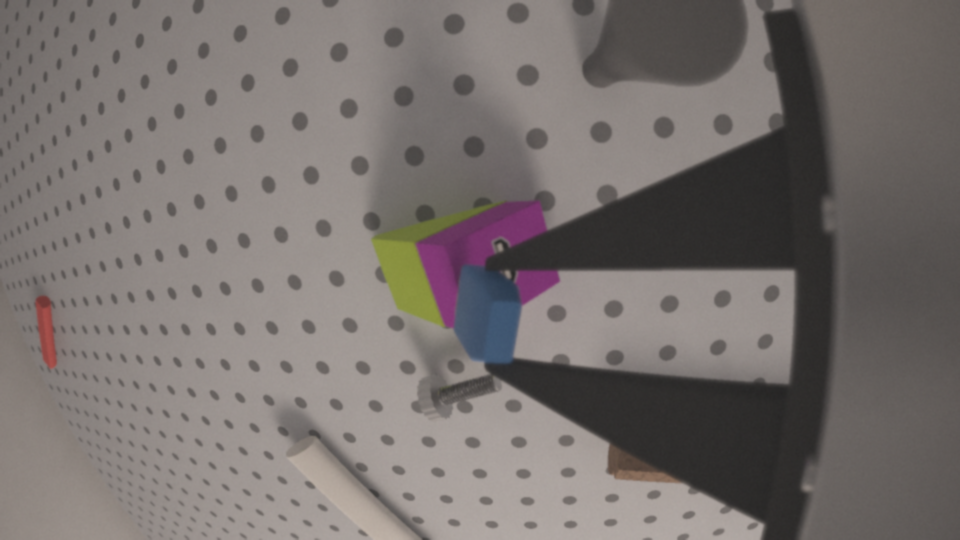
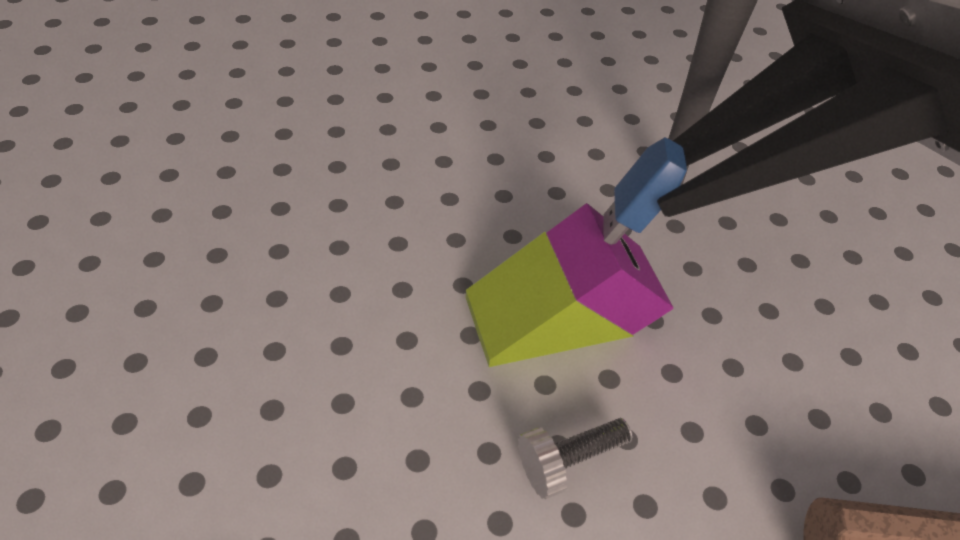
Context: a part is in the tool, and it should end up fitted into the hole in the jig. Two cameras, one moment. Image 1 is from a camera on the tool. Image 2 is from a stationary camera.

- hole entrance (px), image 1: (506, 261)
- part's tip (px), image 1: (465, 290)
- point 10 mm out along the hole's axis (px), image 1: (528, 264)
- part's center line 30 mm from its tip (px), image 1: (499, 328)
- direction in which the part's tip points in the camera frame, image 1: [-0.27, -0.23, 0.94]
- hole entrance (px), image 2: (628, 252)
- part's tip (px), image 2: (609, 231)
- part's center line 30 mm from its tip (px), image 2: (669, 159)
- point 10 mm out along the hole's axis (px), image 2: (654, 234)
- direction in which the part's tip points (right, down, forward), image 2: [-0.48, 0.65, 0.59]
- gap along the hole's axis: 1.8 mm
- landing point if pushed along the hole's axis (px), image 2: (604, 234)
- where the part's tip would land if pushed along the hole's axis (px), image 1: (461, 289)

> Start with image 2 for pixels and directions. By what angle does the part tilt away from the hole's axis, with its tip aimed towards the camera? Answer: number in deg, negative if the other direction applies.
-17

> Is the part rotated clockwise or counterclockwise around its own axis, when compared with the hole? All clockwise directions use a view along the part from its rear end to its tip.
clockwise

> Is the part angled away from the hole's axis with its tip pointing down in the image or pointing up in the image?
down

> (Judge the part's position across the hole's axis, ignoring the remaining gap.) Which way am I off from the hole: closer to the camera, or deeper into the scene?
Closer to the camera.

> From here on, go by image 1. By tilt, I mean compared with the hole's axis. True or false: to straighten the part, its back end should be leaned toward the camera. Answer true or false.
false

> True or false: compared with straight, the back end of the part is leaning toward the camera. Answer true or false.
true

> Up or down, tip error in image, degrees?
Up 11°
